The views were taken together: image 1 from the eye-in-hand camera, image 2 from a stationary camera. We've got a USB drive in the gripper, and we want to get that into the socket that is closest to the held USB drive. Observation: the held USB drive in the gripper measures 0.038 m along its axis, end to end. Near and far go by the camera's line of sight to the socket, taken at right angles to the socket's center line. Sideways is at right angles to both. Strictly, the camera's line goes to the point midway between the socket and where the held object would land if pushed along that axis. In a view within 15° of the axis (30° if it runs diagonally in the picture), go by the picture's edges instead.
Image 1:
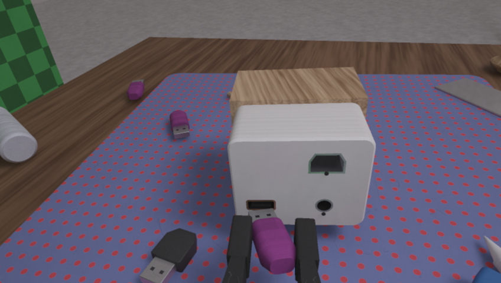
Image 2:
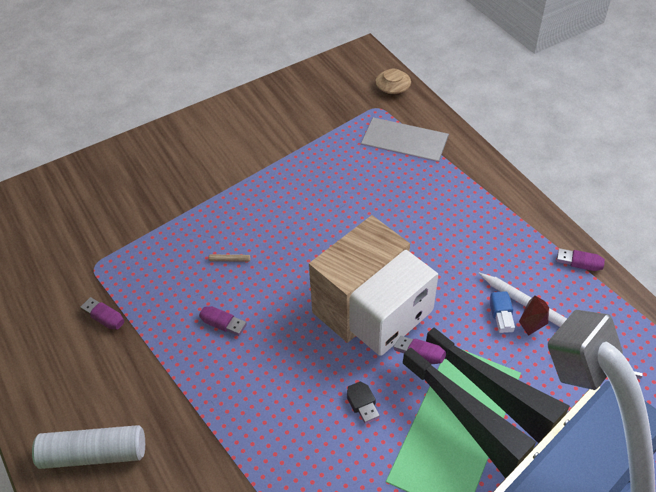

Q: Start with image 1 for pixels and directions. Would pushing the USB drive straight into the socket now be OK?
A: Not yet. Tilt the USB drive's back end 14 degrees to the left and 16 degrees further from the camera, pivoting on its tip. Twist it 3 degrees anticlockwise, as seen from its back end. Then push it straight in.
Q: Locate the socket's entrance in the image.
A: [261, 205]
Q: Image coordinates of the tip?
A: [260, 213]
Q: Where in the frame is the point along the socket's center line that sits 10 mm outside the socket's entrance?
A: [259, 220]
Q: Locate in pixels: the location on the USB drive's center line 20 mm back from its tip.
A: [270, 238]
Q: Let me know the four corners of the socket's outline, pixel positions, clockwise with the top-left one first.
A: [247, 201], [273, 201], [274, 209], [248, 208]
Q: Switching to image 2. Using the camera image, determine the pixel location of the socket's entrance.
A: [391, 338]
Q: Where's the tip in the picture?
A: [397, 342]
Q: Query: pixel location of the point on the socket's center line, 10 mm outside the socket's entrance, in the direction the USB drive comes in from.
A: [401, 346]
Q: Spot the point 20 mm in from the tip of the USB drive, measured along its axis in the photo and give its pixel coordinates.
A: [421, 350]
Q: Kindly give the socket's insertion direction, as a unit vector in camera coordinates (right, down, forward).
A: [-0.69, -0.55, 0.46]
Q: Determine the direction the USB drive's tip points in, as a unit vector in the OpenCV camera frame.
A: [-0.84, -0.21, 0.50]
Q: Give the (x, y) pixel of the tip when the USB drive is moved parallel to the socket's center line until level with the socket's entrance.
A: [391, 338]
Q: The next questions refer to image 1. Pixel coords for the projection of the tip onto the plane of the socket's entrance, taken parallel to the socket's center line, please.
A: [261, 205]
